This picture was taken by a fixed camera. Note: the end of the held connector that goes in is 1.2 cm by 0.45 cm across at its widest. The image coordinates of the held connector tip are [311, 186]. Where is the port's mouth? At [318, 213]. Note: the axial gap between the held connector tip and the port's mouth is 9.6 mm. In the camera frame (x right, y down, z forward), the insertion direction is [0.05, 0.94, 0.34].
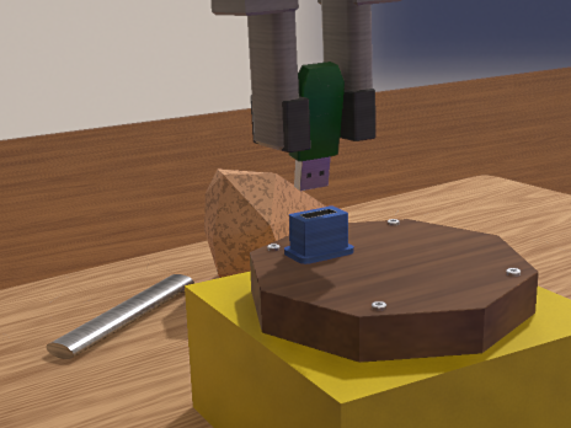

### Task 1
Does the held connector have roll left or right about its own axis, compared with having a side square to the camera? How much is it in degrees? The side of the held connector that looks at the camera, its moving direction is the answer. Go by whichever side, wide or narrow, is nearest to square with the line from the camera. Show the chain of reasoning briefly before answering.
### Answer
Across its bottom, its midline runs from [296, 189] to [325, 184]
Square to the camera, that would run from [294, 185] to [327, 187]
So it's rolled about 33° right
=> right, 33°

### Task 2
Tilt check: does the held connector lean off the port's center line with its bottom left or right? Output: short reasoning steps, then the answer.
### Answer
Bottom at [311, 186]
30 mm back along its center line: [316, 106]
If it were straight, that would be at [309, 103]
The difference has a component of 7.1 px right
At about 2.89 px/mm, that's 7.1 / 2.89 = 2.5 mm
Its tail end leans asin(2.5 / 30) = 5° that way, so its bottom points left
=> left

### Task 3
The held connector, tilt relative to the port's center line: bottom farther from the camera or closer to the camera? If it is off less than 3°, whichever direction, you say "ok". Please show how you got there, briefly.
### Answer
If it were straight, the held connector would be seen about 75° from end-on
It's seen about 67° from end-on
Its tail end leans 75 - 67 = 8° closer to the camera, so its bottom points farther from the camera
=> farther
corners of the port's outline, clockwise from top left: [299, 214], [329, 209], [337, 212], [307, 218]
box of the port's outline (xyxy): [299, 209, 337, 218]
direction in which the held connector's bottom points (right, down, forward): [-0.02, 0.88, 0.47]
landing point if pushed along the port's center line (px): [311, 212]
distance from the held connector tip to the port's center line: 3.2 mm
